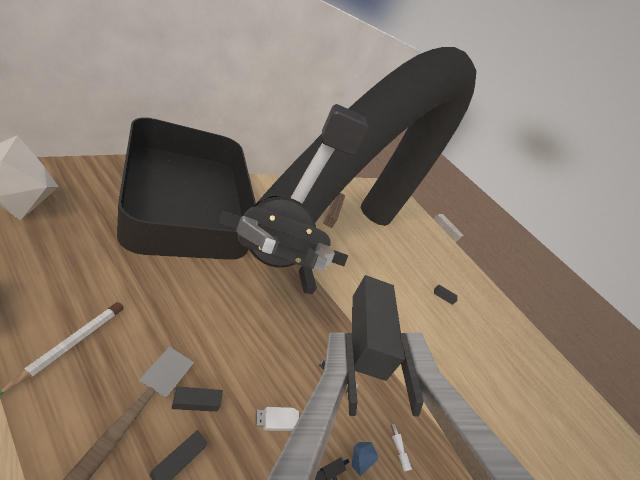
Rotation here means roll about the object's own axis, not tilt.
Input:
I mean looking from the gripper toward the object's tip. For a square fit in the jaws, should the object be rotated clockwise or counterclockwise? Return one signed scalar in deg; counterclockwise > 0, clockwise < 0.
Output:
21
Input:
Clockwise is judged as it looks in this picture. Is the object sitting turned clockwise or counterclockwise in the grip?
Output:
Clockwise
